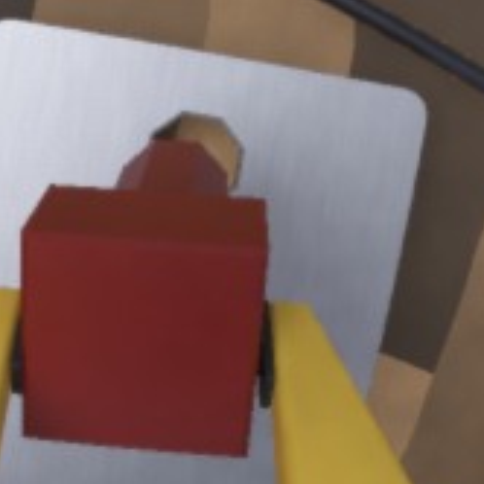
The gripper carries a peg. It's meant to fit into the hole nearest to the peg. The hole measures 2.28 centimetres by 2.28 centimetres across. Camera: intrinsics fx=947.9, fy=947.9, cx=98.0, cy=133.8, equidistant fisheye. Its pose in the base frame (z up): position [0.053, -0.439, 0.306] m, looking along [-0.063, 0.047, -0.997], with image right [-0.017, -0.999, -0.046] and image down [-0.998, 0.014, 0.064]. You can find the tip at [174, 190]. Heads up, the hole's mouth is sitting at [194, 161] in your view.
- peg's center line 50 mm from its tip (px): [153, 287]
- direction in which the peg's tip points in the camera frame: [0.14, -0.25, 0.96]
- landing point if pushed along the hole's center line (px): [168, 168]
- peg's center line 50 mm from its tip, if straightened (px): [184, 230]
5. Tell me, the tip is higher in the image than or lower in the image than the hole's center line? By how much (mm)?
lower, 1.9 mm
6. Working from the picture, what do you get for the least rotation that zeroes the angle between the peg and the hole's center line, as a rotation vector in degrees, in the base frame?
[6, 11, 0]
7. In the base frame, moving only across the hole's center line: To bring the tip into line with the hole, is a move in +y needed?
no
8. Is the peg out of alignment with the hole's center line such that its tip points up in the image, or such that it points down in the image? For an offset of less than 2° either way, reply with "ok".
up
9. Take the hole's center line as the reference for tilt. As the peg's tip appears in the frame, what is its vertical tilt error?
Tip tilted up
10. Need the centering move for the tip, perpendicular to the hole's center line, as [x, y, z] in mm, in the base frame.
[1.8, -6.7, 0.0]
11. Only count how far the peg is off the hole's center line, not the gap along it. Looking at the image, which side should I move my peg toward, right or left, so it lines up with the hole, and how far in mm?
Right, 6.7 mm
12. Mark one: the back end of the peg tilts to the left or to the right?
left
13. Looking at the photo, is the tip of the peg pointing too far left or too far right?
It's pointing too far right.
